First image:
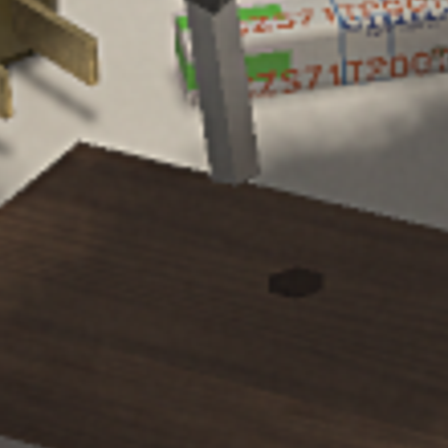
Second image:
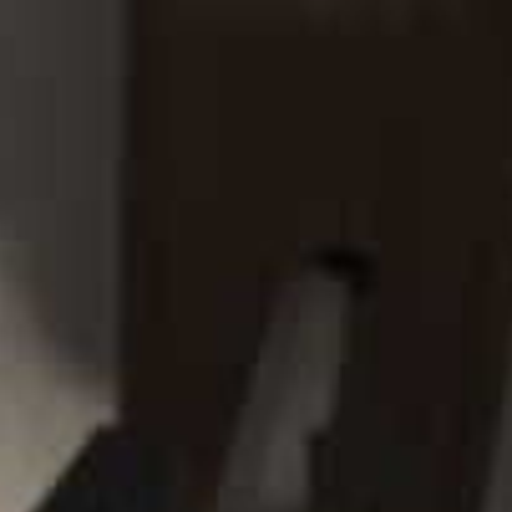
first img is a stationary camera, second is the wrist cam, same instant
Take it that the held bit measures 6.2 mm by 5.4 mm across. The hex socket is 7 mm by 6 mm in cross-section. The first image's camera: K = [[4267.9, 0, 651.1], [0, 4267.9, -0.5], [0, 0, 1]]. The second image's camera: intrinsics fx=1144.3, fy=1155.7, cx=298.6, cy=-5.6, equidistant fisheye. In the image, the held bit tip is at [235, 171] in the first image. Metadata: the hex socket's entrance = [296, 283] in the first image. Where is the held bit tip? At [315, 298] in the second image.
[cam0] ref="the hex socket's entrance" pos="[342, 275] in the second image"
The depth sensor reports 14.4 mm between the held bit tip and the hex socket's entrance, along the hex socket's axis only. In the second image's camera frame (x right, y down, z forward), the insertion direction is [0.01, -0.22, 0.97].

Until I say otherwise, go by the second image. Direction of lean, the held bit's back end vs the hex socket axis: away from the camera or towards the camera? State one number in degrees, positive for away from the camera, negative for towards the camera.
-1
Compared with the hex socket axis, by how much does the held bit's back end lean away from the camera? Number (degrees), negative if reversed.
-1
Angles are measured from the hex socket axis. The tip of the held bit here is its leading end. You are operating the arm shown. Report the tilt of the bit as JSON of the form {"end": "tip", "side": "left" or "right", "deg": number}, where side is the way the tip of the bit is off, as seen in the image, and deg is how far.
{"end": "tip", "side": "right", "deg": 6}
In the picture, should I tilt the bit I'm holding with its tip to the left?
Yes
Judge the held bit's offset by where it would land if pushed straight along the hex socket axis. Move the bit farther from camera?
Yes
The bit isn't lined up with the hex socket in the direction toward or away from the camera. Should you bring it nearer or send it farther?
Farther
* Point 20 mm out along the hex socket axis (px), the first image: [286, 123]
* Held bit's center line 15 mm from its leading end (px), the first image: [218, 56]
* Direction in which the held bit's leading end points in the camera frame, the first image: [0.06, 0.84, 0.54]
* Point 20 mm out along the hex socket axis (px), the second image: [348, 389]
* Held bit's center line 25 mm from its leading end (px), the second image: [274, 479]
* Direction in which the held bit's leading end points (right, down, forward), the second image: [0.12, -0.21, 0.97]
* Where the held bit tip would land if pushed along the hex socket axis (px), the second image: [314, 225]
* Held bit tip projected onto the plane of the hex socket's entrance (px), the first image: [242, 285]
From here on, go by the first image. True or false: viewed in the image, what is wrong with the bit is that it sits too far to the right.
False
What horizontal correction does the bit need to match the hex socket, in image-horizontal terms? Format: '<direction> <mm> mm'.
right 6 mm
